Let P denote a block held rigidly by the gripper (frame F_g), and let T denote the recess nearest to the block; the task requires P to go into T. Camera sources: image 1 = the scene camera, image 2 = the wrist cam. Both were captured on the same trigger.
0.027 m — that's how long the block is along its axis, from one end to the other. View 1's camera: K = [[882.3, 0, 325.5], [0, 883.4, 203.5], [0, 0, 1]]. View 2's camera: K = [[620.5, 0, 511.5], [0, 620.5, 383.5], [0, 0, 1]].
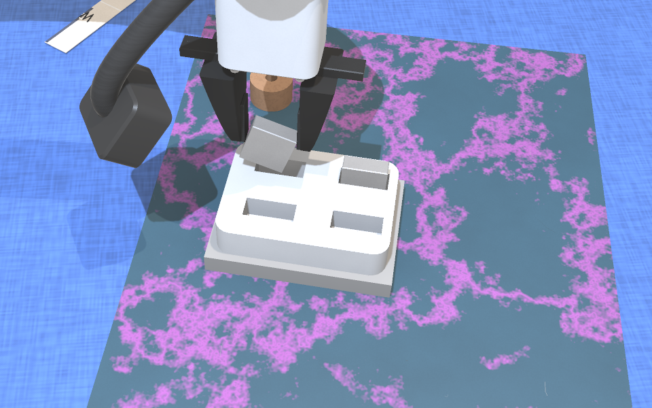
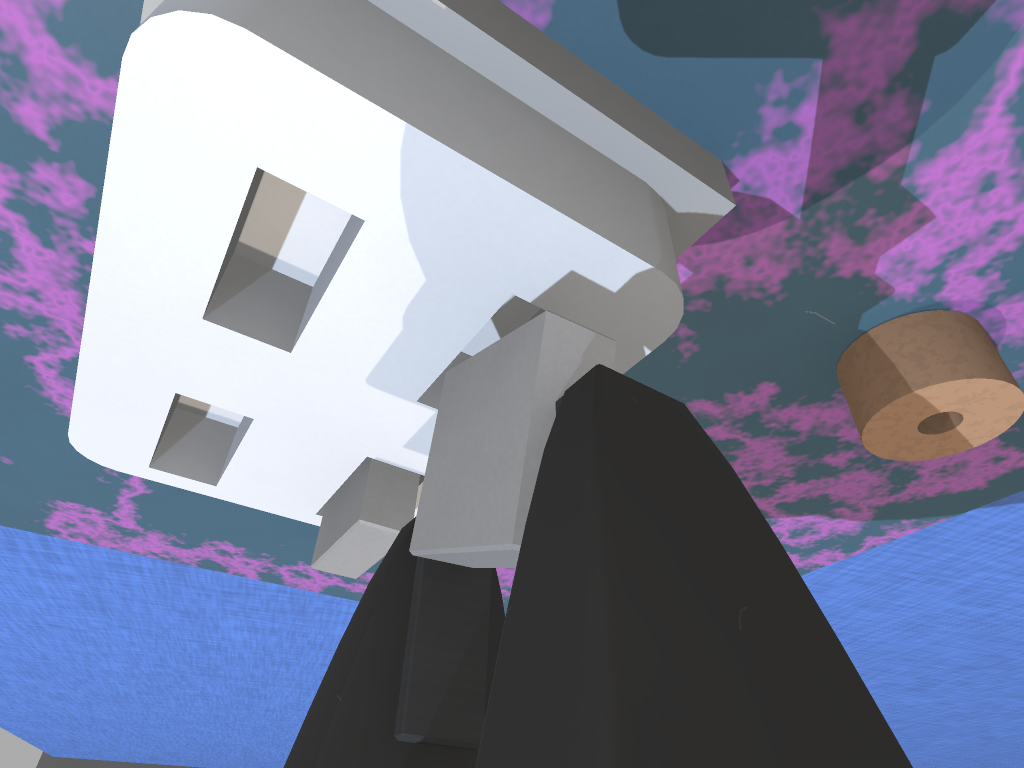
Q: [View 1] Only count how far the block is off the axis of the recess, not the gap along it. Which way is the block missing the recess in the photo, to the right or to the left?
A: It's missing it to the left.
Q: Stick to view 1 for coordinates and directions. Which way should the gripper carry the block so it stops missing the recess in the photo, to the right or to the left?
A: It should carry it to the right.
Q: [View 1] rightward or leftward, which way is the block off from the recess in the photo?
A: leftward
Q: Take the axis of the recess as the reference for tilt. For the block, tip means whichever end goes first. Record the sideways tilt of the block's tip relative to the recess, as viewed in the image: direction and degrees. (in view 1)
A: Left, 18°
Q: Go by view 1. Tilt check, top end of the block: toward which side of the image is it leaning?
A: Right
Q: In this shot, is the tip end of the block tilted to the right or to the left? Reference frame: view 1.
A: It's tilted to the left.
